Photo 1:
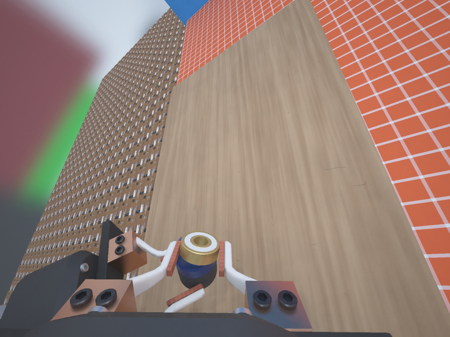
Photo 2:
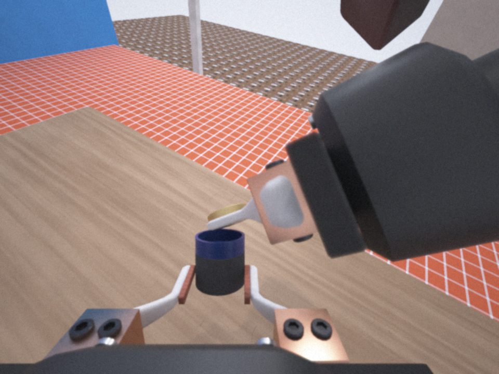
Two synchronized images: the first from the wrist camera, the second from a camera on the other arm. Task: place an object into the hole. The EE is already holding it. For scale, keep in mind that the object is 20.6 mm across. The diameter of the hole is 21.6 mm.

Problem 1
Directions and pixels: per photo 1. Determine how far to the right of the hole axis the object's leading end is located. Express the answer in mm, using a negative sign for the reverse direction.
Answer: 2

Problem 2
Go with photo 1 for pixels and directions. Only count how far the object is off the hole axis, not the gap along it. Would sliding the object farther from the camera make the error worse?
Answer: No

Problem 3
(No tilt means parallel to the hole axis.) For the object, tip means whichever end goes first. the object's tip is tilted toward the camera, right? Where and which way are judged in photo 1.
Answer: yes

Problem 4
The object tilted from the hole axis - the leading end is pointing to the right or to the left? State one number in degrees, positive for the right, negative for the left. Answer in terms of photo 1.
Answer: -17.0
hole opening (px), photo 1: [194, 249]
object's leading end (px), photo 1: [199, 251]
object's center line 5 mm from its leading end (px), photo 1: [200, 243]
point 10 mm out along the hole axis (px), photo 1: [193, 239]
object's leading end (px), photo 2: [231, 222]
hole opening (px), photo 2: [220, 235]
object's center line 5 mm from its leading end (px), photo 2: [227, 213]
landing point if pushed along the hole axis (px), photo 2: [231, 234]
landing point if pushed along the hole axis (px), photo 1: [199, 257]

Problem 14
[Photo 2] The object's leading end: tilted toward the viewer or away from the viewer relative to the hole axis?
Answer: toward

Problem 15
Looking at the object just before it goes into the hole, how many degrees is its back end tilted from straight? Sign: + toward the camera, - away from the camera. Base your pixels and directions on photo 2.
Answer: -22.7°
